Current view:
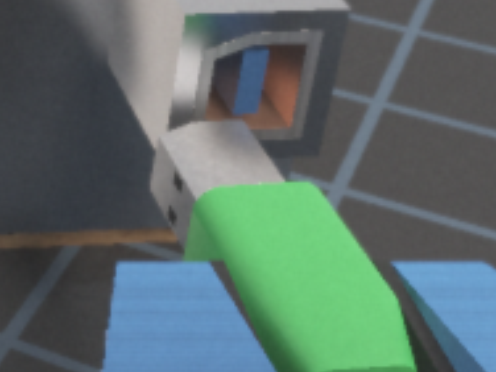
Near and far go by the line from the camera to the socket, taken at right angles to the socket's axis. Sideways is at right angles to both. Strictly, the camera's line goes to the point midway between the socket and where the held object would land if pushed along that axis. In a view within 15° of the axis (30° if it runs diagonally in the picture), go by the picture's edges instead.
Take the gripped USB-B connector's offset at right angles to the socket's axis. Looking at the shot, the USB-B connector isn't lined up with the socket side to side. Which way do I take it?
Right
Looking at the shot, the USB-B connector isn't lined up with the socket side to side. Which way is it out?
Left
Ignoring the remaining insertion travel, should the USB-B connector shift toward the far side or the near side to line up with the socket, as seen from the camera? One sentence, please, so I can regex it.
It should shift toward the near side.
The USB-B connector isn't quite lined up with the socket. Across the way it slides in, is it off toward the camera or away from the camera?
away
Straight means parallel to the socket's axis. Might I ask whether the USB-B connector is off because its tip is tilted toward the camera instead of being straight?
Yes
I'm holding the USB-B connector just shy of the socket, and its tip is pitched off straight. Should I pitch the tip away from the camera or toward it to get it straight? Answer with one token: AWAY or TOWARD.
AWAY
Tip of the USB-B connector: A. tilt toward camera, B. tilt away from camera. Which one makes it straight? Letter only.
B
